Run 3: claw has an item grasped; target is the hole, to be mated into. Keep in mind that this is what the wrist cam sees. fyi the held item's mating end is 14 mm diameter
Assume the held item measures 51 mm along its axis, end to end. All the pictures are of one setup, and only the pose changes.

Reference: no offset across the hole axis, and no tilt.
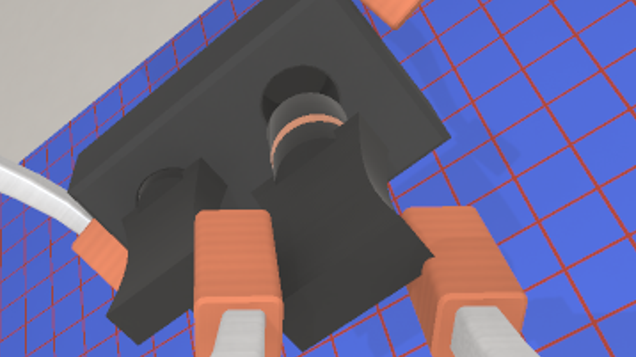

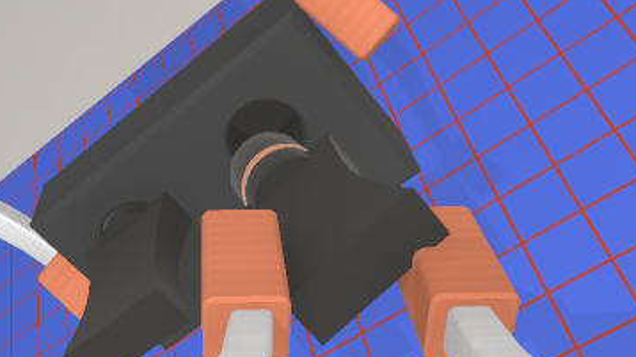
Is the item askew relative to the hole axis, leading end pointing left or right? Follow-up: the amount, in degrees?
left, 12°

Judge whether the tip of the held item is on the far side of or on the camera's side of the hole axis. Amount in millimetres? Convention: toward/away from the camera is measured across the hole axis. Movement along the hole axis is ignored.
far side, 3.4 mm

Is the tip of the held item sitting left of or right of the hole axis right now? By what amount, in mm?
left, 0.8 mm
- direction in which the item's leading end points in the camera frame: [-0.17, -0.33, 0.93]

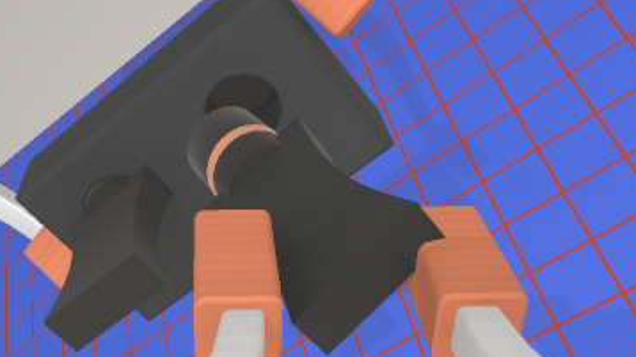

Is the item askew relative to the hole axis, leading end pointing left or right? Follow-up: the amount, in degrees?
left, 20°

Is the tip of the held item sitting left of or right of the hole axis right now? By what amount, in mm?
left, 4.2 mm
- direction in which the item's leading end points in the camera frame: [-0.34, -0.44, 0.83]

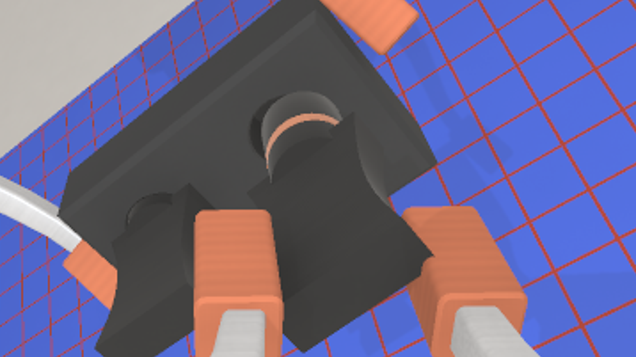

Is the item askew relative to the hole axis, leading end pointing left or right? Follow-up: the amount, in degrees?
left, 2°

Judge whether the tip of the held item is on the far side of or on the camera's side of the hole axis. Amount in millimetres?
camera's side, 5.0 mm

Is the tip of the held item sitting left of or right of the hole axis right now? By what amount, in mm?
right, 2.4 mm
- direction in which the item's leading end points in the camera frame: [-0.03, -0.52, 0.85]
